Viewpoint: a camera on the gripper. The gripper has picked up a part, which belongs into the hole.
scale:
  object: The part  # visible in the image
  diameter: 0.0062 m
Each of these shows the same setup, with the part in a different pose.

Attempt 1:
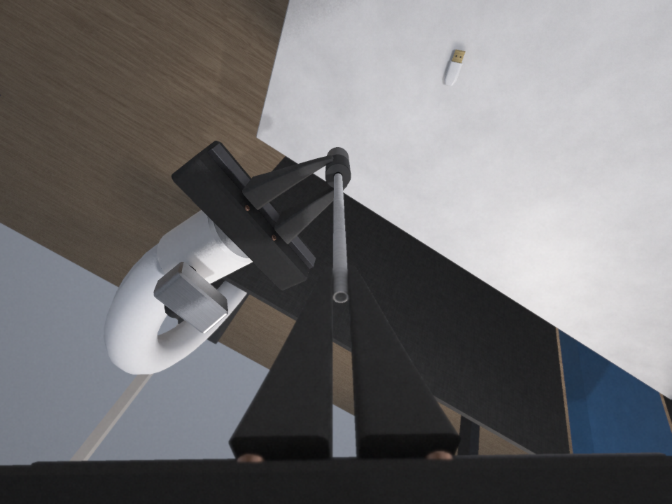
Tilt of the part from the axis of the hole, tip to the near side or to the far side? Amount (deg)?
0°

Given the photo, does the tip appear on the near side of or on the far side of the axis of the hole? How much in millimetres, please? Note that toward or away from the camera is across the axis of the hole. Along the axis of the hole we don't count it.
0.0 mm

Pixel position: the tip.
x=338, y=177

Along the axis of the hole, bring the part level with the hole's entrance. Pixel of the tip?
x=338, y=176

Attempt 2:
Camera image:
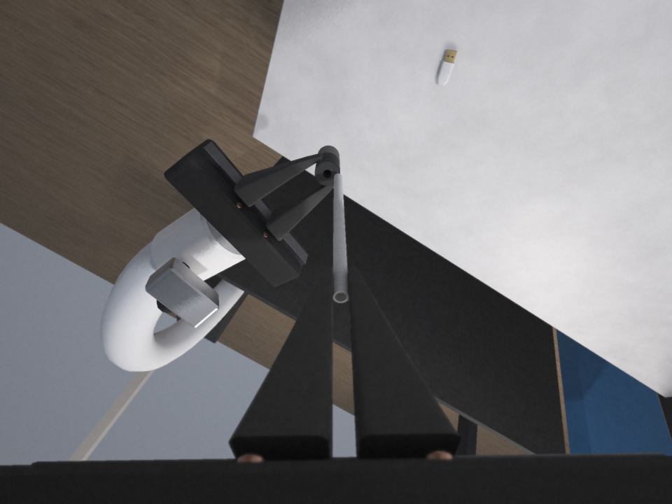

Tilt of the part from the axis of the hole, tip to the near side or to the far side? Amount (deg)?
0°

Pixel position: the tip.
x=338, y=177

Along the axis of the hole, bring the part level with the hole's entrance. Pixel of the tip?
x=338, y=174

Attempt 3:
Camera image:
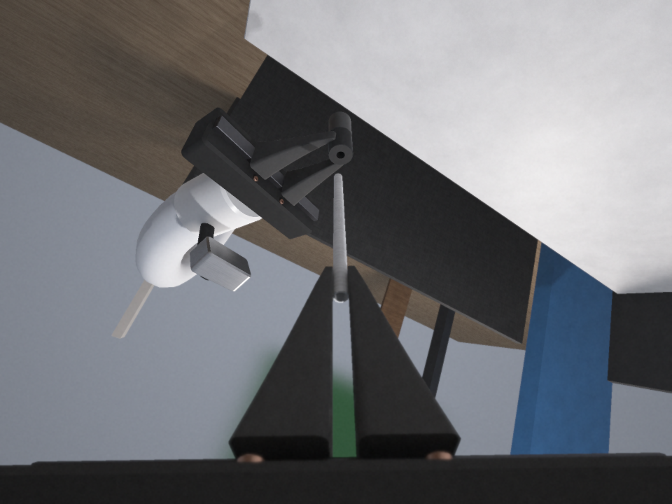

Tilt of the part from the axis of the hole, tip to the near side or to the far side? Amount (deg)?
22° to the far side

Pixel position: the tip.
x=338, y=177

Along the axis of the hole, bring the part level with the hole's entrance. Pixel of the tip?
x=337, y=155

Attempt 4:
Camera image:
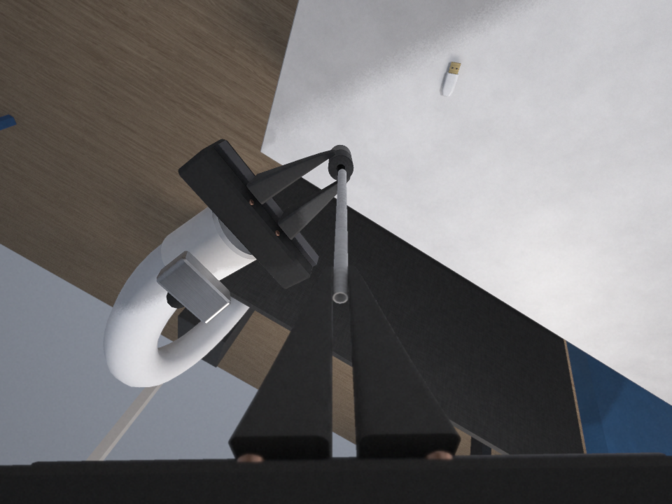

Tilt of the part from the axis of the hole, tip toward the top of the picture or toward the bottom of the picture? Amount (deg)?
6° up

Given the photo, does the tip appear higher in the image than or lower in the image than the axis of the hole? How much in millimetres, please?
0.9 mm lower

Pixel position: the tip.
x=342, y=173

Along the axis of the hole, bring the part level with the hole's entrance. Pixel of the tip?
x=342, y=169

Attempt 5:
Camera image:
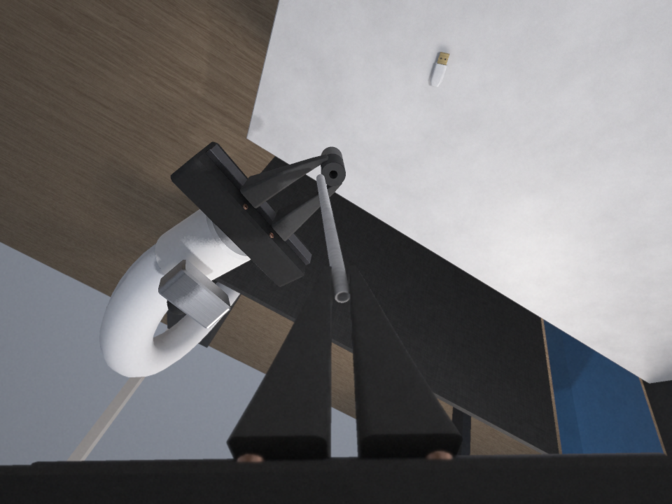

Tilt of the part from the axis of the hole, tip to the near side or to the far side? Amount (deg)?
0°

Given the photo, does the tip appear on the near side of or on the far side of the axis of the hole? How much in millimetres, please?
2.4 mm to the near side

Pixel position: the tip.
x=320, y=178

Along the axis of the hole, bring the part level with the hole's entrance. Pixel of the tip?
x=320, y=172

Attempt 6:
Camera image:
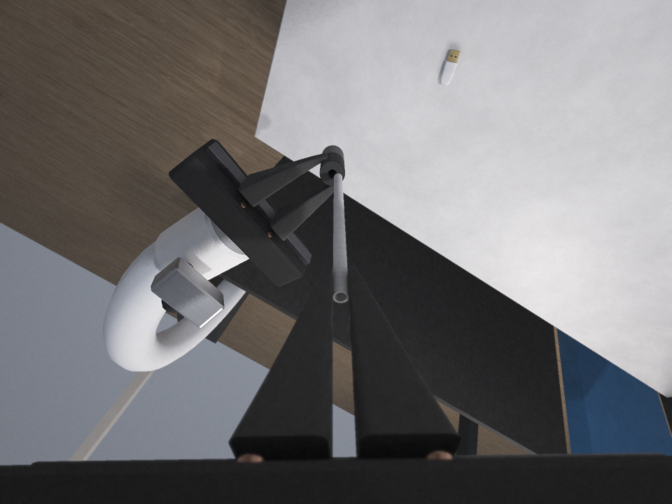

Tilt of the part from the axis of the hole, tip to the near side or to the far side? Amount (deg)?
0°

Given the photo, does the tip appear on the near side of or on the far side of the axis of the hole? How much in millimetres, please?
0.2 mm to the far side

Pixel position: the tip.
x=338, y=177

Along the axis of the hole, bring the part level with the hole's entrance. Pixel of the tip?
x=338, y=174

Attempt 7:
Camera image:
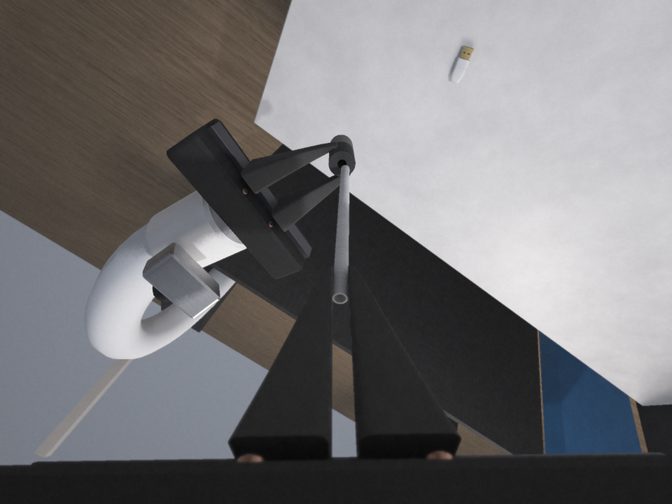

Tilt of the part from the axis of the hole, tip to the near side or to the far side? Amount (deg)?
2° to the near side

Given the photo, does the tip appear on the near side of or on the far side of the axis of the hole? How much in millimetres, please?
3.8 mm to the far side

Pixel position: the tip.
x=345, y=169

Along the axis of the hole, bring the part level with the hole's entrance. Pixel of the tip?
x=345, y=169

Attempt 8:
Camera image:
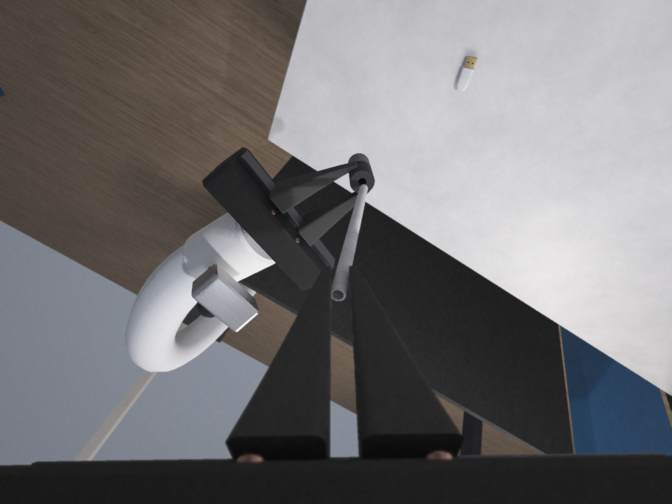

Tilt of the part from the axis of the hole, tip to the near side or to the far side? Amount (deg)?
6° to the far side

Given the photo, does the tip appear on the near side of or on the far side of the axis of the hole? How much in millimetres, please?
0.2 mm to the far side

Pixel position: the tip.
x=363, y=188

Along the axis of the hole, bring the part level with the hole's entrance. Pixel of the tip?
x=362, y=182
